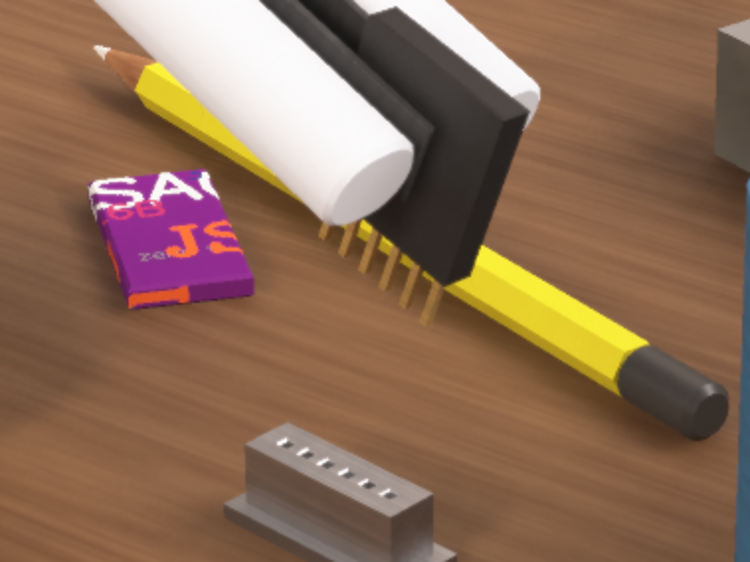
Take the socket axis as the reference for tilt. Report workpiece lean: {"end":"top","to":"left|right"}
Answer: {"end":"top","to":"right"}
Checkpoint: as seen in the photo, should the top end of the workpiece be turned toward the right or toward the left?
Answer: left
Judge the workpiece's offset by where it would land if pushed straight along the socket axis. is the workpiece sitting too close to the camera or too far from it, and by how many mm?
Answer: too close to the camera, 4.0 mm
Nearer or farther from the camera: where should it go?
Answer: farther
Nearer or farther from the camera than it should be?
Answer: nearer
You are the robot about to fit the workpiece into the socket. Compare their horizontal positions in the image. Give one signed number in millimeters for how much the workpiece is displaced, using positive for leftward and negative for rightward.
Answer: -4.7 mm
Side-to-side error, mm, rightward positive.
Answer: 4.7 mm
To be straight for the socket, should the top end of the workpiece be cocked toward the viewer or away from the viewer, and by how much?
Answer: Away from the viewer, 9°
